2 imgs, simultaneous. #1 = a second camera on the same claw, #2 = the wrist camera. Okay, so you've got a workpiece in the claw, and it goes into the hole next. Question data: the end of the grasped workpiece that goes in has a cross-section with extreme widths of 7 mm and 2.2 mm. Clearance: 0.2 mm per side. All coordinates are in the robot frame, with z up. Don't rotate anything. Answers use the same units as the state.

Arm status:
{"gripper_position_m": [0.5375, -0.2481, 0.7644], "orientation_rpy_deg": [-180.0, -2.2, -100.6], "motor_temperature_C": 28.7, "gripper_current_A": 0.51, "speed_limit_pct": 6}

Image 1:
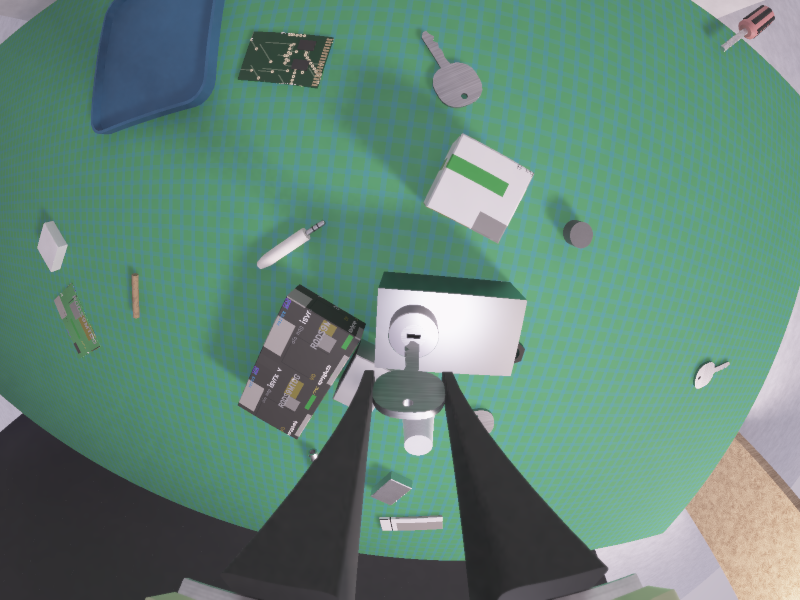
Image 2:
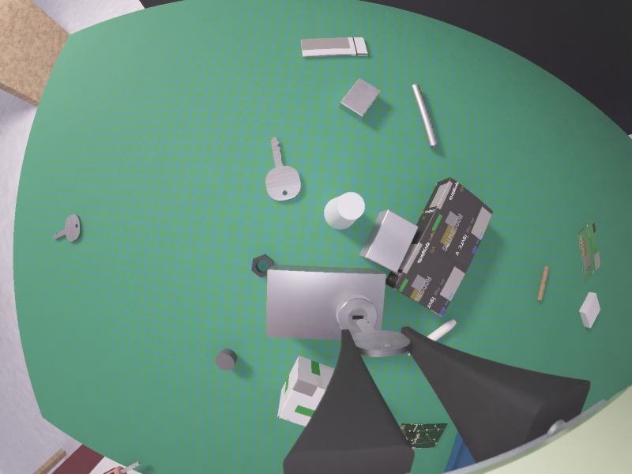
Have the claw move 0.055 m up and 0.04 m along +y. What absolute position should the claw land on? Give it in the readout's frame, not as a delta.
[0.5375, -0.2081, 0.8194]
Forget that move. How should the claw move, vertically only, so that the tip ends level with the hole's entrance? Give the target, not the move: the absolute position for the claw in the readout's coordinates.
[0.5375, -0.2481, 0.7569]
